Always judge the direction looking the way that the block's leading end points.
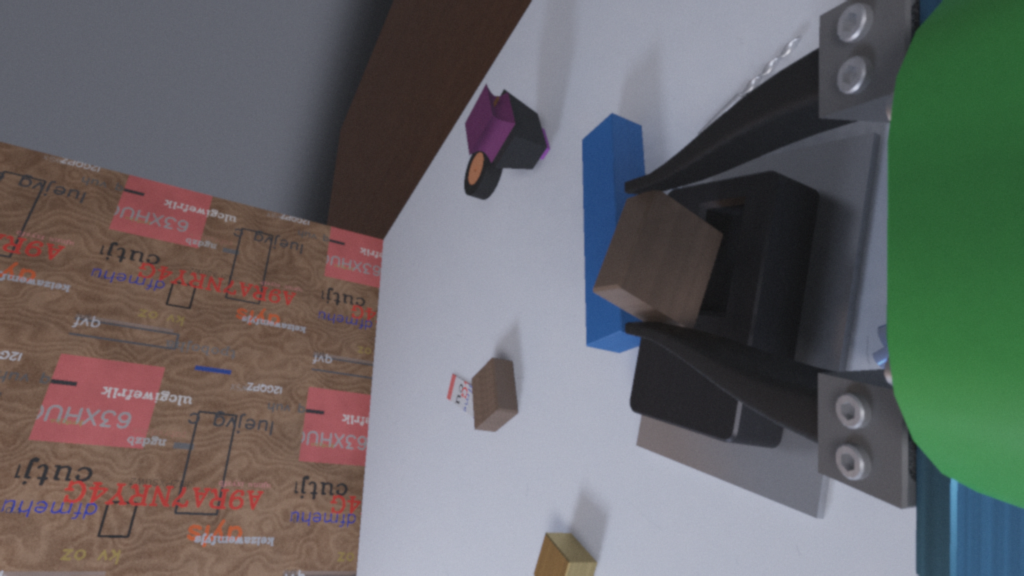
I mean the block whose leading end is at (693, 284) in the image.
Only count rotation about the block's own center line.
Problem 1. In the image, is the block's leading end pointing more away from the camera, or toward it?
away
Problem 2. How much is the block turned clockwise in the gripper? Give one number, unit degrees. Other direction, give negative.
-7
